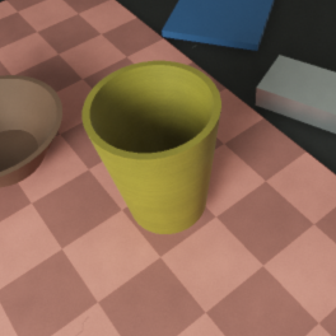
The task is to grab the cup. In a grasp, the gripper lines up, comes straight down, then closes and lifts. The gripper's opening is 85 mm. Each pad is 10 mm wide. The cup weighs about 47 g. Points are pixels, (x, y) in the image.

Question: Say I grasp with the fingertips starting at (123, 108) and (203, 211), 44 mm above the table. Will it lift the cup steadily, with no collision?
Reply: Yes
